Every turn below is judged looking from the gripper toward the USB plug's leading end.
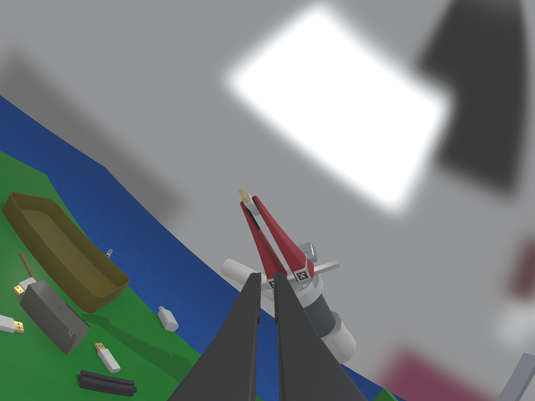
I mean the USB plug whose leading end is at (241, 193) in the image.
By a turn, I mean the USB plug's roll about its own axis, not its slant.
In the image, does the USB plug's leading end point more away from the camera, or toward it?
Toward
